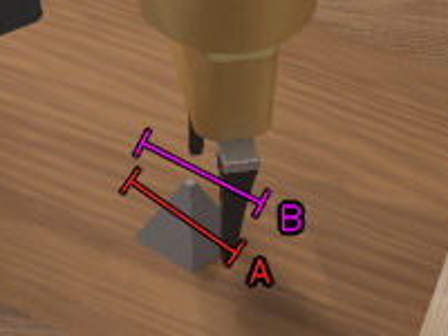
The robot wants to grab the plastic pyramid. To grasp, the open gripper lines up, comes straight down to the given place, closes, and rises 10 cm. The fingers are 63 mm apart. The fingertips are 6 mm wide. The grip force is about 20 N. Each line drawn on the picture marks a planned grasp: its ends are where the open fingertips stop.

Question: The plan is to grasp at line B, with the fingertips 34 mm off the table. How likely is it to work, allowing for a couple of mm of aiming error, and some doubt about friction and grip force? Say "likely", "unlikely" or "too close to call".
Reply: unlikely
